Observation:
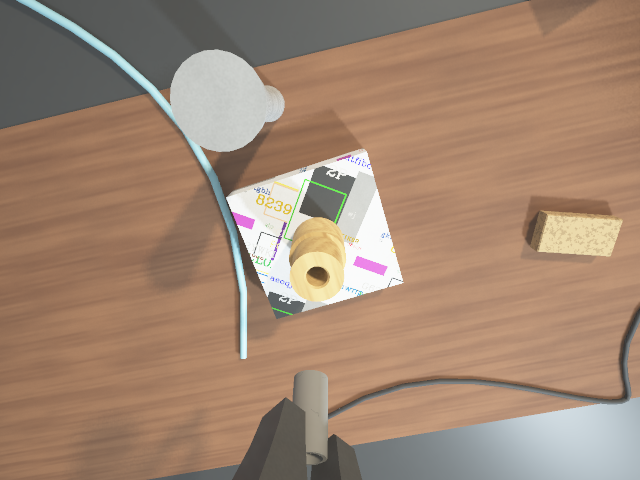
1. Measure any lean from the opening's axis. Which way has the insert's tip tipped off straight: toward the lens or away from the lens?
Toward the lens, by 23°.
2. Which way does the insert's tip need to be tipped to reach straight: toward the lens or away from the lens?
Away from the lens, by 23°.
